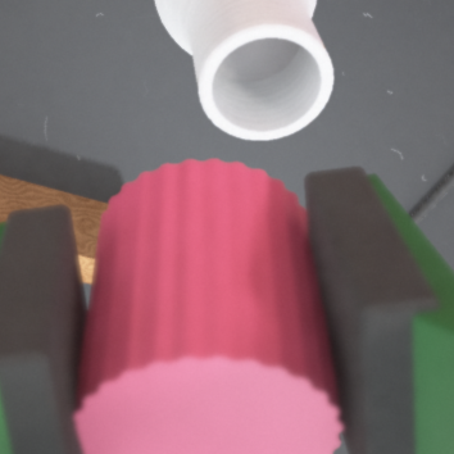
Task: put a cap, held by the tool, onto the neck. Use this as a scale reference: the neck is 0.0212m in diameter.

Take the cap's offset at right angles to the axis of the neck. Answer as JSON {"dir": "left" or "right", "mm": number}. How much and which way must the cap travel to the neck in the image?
{"dir": "right", "mm": 12.9}
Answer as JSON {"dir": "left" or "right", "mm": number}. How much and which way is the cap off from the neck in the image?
{"dir": "left", "mm": 12.9}
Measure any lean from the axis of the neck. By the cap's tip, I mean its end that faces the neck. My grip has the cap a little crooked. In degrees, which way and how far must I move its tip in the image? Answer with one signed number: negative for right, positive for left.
6°
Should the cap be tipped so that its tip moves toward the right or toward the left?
Its tip should move toward the left.
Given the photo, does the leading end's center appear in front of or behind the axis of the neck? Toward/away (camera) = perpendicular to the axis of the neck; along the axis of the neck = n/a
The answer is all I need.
behind
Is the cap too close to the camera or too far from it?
Too far
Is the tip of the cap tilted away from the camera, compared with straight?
No
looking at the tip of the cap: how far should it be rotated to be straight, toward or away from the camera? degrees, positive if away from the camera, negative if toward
+4°
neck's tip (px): [266, 86]
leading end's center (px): [204, 237]
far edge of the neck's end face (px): [276, 137]
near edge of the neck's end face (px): [256, 30]
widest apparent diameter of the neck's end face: 131 px
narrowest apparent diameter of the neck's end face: 109 px
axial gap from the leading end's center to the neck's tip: 28.4 mm
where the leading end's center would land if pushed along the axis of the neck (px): [186, 107]
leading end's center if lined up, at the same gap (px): [305, 210]
